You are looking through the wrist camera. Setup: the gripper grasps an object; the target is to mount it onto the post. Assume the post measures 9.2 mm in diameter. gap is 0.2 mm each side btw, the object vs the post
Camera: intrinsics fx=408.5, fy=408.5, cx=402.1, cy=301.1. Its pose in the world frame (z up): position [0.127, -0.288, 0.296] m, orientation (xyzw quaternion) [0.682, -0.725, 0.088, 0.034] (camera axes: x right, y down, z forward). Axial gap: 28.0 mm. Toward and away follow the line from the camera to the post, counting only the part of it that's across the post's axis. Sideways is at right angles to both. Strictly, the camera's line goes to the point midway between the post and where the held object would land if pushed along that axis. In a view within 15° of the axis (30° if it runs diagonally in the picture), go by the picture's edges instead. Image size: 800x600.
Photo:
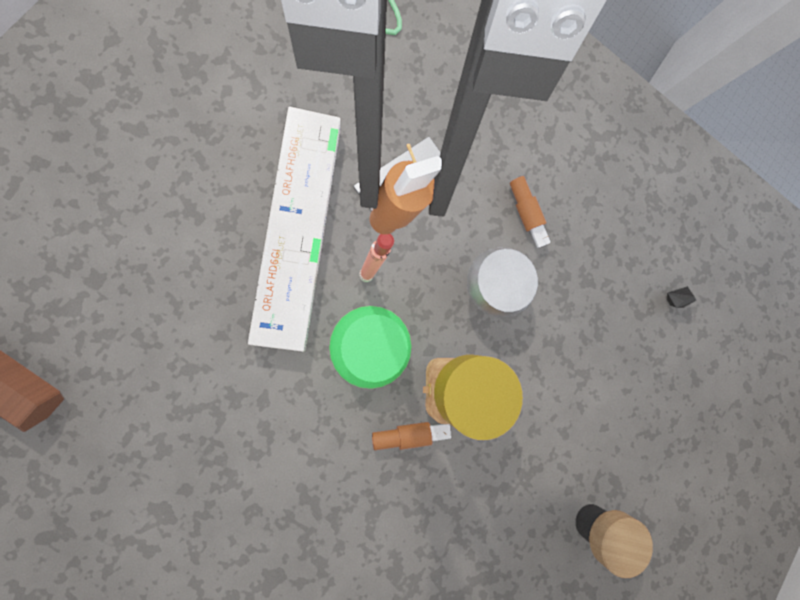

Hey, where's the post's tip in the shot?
[386, 239]
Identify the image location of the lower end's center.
[384, 220]
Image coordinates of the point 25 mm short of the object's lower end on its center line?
[396, 203]
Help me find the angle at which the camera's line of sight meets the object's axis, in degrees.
19.0
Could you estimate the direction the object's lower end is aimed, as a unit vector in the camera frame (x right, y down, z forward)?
[-0.24, 0.07, 0.97]
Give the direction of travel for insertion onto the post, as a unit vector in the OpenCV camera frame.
[-0.17, 0.08, 0.98]
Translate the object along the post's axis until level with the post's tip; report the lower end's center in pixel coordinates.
[377, 234]
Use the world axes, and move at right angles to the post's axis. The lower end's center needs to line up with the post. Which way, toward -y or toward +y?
-y
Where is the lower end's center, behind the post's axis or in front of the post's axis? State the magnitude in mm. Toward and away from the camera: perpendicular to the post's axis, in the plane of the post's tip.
0 mm
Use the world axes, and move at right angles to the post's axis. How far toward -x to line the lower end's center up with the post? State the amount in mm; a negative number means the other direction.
+3
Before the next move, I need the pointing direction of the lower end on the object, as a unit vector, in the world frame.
[0.02, 0.07, -1.00]
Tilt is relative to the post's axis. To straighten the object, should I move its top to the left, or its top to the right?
Top to the left
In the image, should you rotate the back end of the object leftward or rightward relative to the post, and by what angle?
Leftward, 4.2°
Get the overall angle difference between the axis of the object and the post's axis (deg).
4.4
